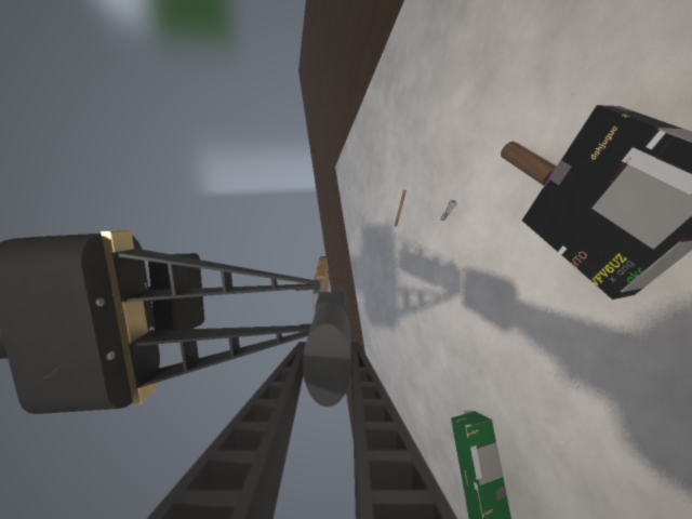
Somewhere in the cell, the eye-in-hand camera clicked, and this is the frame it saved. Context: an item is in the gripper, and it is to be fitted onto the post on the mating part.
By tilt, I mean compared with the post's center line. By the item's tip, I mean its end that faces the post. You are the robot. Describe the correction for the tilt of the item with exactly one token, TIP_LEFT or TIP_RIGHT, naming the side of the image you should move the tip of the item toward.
TIP_LEFT
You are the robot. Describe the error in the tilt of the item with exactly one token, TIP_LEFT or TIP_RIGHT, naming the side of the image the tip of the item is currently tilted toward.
TIP_RIGHT
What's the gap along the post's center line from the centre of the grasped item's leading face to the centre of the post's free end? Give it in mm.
4.0 mm
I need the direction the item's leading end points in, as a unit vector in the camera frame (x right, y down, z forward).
[0.00, -0.20, 0.98]
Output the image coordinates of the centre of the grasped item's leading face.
x=332, y=319
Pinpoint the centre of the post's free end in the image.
x=318, y=313
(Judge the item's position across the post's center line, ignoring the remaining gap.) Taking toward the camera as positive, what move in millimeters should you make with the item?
2.0 mm
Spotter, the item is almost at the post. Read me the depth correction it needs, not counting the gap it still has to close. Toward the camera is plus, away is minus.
+2.0 mm
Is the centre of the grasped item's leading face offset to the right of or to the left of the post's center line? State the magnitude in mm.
right, 9.3 mm
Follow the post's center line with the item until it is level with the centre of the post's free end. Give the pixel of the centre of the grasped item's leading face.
x=332, y=317
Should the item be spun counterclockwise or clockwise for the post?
Counterclockwise
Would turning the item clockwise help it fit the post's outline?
No.
